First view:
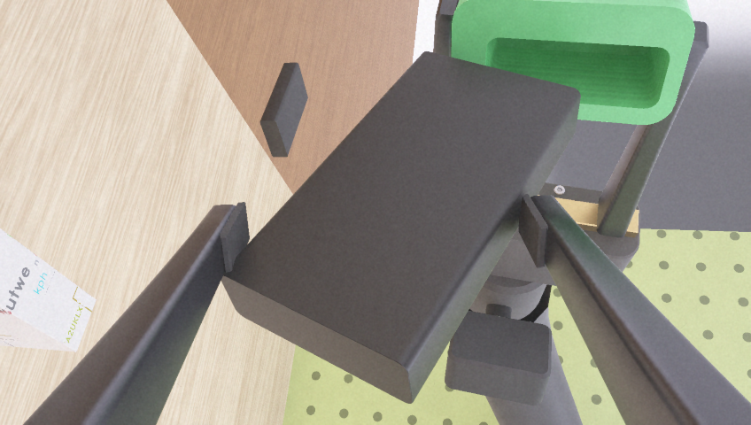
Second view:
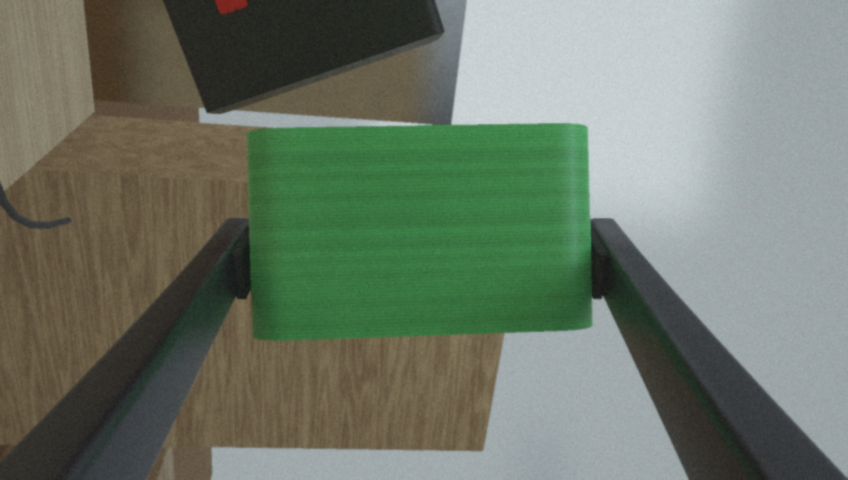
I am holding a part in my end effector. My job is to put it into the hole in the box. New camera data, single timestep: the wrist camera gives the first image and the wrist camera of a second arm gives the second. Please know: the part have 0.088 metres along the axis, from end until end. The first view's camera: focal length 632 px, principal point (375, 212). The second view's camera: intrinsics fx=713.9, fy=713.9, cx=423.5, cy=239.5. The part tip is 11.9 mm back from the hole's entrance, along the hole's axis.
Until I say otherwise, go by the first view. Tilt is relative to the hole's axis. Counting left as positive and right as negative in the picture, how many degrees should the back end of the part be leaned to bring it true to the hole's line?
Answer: -18°
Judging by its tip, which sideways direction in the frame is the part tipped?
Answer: Right
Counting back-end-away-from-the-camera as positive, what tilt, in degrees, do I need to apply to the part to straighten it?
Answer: -10 degrees
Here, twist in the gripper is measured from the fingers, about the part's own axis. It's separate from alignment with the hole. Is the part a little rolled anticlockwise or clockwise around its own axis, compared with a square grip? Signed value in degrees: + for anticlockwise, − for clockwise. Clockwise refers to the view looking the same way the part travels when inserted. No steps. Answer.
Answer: 5
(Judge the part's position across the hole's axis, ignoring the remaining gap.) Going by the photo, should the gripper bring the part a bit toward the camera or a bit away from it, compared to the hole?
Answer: A bit toward the camera, 2 mm.
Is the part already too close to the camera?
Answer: No
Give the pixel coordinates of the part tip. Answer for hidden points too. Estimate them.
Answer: (496, 92)
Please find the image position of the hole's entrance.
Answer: (572, 73)
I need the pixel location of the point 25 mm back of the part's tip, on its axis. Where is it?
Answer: (454, 147)
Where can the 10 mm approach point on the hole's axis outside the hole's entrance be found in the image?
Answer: (571, 90)
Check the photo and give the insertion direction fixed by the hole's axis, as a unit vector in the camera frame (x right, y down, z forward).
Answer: [0.25, -0.62, 0.74]
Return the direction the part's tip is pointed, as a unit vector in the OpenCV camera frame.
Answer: [0.53, -0.67, 0.53]
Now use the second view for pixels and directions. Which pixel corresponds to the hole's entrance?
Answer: (431, 136)
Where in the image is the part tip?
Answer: (328, 74)
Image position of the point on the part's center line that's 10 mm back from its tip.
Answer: (309, 23)
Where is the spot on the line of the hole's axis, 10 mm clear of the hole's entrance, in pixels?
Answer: (430, 85)
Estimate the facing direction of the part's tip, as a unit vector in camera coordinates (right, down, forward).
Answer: [0.32, 0.93, 0.18]
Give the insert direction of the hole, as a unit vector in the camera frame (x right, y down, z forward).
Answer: [0.03, 1.00, 0.01]
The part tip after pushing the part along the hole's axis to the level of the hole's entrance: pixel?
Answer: (329, 137)
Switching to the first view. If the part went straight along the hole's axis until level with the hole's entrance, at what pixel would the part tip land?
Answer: (500, 72)
